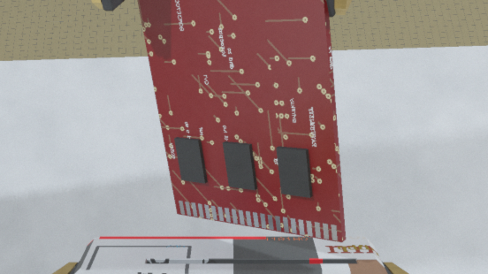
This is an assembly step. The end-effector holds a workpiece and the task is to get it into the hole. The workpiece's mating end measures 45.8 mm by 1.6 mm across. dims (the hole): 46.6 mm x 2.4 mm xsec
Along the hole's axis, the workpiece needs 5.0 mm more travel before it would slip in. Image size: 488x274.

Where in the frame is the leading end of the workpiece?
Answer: (255, 226)

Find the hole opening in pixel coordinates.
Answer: (251, 260)

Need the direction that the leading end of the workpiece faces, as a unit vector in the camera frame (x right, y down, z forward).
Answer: [0.14, 0.90, 0.42]

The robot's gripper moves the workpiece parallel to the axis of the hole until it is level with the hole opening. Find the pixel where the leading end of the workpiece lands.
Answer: (254, 246)

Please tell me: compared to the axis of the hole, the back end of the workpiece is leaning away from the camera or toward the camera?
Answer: Toward

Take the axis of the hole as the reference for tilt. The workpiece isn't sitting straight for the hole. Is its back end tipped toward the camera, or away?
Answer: Toward

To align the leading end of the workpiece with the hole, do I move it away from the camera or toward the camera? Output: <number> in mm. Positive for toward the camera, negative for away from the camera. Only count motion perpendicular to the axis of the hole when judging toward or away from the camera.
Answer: 8

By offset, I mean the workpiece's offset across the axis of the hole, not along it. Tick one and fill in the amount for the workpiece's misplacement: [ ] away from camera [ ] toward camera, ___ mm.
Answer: Away from camera, 8 mm

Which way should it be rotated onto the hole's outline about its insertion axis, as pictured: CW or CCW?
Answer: CCW

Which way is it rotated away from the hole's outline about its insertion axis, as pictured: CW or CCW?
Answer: CW

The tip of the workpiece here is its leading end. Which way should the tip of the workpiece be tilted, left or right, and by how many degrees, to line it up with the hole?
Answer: Left, 8 degrees

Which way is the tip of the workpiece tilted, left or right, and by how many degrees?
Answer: Right, 8 degrees
